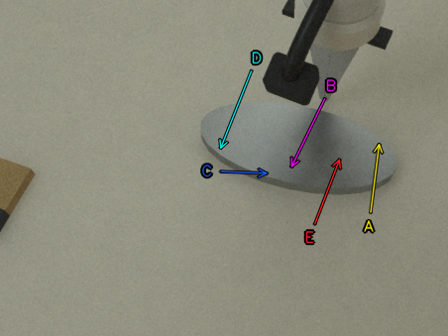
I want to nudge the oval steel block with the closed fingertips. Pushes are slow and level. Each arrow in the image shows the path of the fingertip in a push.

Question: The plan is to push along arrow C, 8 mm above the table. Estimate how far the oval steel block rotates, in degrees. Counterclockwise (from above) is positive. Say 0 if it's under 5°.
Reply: 0
